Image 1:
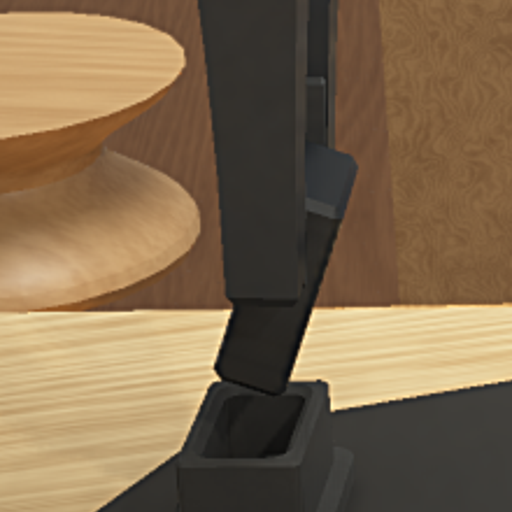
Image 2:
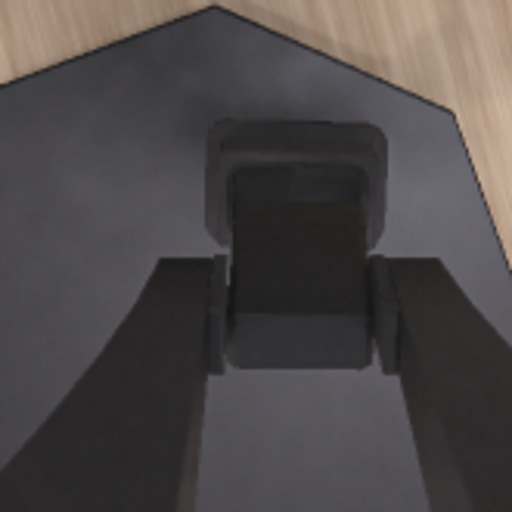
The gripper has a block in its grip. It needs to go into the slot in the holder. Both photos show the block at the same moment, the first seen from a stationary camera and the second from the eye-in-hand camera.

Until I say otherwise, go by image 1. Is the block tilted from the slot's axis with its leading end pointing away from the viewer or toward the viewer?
away

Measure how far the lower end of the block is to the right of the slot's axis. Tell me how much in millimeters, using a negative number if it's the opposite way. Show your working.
Leading end at [256, 358], slot at [253, 419]
Gap along the axis ≈ 6.8 mm
Pushed straight in, it lands at [261, 420]
Its miss has a component of 8.0 px to the right
Scale that way ≈ 9.78 px/mm
Offset = 8.0 / 9.78 = 0.8 mm
Final answer: 0.8

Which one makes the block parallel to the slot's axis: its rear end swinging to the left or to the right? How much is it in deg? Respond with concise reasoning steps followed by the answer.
Leading end at [256, 358]
20 mm back along its center line: [312, 187]
If it were straight, that would be at [240, 175]
The difference has a component of 70.4 px to the right
At about 10.05 px/mm, that's 70.4 / 10.05 = 7.0 mm
Its rear end leans asin(7.0 / 20) = 20° that way, so its leading end points to the left
Final answer: left, 20°

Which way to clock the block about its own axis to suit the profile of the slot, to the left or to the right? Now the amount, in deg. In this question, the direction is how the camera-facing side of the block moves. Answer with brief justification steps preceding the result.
Across its leading end, its midline runs from [228, 350] to [283, 367]
Matched to the slot, that would run from [228, 349] to [283, 368]
So it's rolled about 2° to the right
Final answer: left, 2°
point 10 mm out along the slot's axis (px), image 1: [245, 330]
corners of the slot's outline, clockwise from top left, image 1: [226, 387], [307, 386], [282, 454], [197, 454]
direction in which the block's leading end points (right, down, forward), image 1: [-0.31, 0.88, 0.37]
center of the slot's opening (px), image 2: [297, 201]
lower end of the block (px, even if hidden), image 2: [298, 222]
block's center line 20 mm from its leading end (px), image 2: [299, 336]
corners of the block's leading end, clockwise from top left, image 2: [242, 202], [356, 203], [354, 242], [242, 241]
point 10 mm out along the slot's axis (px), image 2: [300, 223]
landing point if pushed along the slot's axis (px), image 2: [297, 207]

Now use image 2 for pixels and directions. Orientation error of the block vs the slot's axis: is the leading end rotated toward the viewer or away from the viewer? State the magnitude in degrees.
toward, 21°

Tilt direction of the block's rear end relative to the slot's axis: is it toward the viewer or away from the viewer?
away
